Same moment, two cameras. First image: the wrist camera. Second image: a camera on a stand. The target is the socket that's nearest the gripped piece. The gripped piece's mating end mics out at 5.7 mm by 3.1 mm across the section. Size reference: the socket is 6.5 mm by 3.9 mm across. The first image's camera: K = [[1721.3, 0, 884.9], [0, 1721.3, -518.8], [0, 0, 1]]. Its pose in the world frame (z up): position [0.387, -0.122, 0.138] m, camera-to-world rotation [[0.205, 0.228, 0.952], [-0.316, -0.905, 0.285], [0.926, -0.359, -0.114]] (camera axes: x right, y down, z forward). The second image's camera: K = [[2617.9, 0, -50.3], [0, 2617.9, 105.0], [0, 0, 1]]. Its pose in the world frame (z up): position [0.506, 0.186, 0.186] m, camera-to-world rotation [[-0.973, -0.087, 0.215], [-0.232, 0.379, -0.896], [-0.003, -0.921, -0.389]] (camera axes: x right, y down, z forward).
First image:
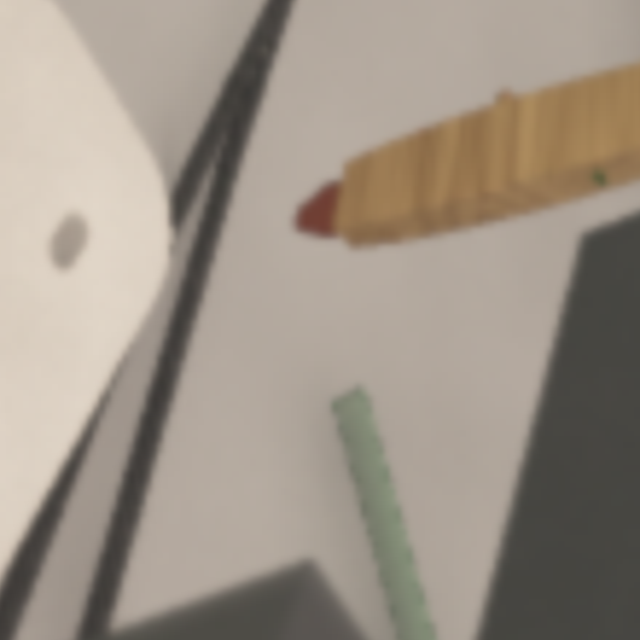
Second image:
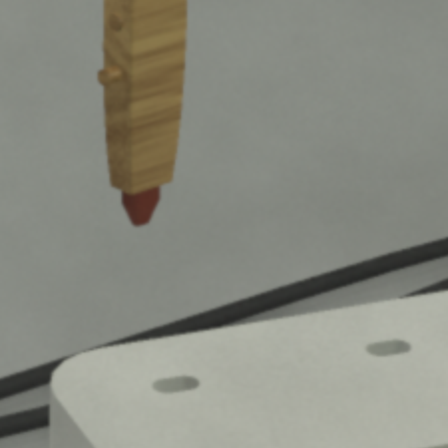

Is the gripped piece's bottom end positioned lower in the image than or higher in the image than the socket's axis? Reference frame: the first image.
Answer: Lower
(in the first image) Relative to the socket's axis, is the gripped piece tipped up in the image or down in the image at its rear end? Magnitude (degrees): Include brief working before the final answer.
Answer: Tip at [298, 219]
30 mm back along its center line: [577, 138]
If it were straight, that would be at [572, 123]
The difference has a component of 15.4 px down in the image
At about 10.75 px/mm, that's 15.4 / 10.75 = 1.4 mm
Its rear end leans asin(1.4 / 30) = 3° that way, so its tip points up in the image
So: Down, 3 degrees
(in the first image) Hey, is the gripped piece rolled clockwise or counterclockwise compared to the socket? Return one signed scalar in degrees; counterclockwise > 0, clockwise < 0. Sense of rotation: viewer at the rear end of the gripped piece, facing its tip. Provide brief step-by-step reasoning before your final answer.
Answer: Across its tip, its midline runs from [296, 231] to [300, 208]
Matched to the socket, that would run from [294, 228] to [302, 210]
So it's rolled about 20° counterclockwise
So: 20
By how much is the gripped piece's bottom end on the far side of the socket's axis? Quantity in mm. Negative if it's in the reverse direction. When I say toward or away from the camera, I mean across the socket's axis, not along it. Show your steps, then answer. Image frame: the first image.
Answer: The first image: tip at [298, 219], socket at [69, 240]
The second image: tip at [140, 223], socket at [175, 384]
Let g be the gap along the axis, d the offset away from the first image's camera, and s the offset downward in the first image
s ≈ 5.3 mm
In the first image it looks 19.9 mm out along the axis: 0.8 g + 0.6 d - 0.01 s = 19.9
In the second image it looks -5.4 mm across the axis (right is positive): -0.99 d + 0.12 s = -5.4
Solving: g = 20.4 mm, d = 6.1 mm
So: 6.1
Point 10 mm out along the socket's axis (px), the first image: [158, 209]
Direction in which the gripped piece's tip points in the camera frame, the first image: [-0.94, 0.31, 0.12]
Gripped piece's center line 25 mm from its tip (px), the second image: [144, 42]
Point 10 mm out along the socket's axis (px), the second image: [178, 316]
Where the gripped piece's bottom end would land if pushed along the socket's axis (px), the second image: [136, 361]
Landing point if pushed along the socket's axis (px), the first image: [118, 282]
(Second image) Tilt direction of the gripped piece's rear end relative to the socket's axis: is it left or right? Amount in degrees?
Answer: 0 degrees
